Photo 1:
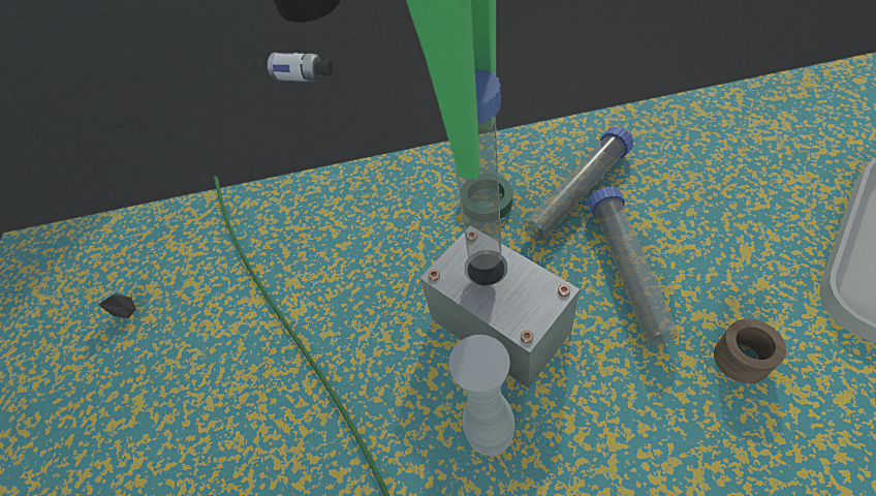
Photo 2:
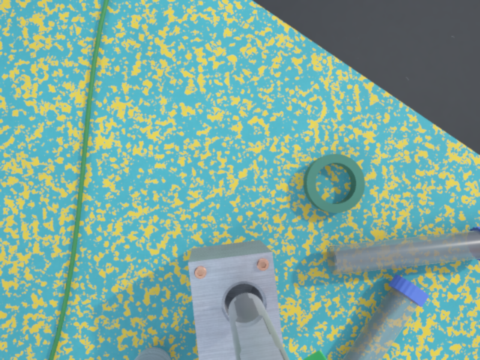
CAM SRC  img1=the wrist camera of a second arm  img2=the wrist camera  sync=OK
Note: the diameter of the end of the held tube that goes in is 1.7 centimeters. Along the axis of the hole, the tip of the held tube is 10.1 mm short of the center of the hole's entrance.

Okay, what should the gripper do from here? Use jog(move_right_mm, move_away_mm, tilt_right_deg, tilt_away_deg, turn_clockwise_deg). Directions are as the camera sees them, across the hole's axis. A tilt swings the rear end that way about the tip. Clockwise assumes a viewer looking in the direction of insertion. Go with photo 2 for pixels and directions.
jog(0.0, 0.0, 0, 0, 0)

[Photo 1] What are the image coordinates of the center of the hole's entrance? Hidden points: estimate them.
(485, 267)

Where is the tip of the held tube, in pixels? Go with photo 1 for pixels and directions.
(484, 256)

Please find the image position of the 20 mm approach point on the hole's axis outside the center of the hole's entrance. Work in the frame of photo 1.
(483, 244)

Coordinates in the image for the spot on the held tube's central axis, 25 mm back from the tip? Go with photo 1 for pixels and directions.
(481, 225)

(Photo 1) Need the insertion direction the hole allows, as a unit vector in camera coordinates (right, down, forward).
[0.12, 0.57, 0.81]

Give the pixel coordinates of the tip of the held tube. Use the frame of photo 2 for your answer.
(246, 310)

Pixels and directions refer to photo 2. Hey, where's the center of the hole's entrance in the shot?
(244, 304)

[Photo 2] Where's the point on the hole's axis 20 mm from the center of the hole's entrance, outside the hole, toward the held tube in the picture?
(248, 317)

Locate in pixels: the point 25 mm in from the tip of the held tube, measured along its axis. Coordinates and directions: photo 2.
(252, 329)

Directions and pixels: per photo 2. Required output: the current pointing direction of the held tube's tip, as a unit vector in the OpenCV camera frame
[-0.06, 0.04, 1.00]

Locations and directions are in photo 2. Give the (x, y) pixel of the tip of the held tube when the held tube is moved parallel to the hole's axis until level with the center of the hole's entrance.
(244, 304)

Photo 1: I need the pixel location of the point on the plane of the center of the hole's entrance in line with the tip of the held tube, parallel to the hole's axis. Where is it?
(485, 267)
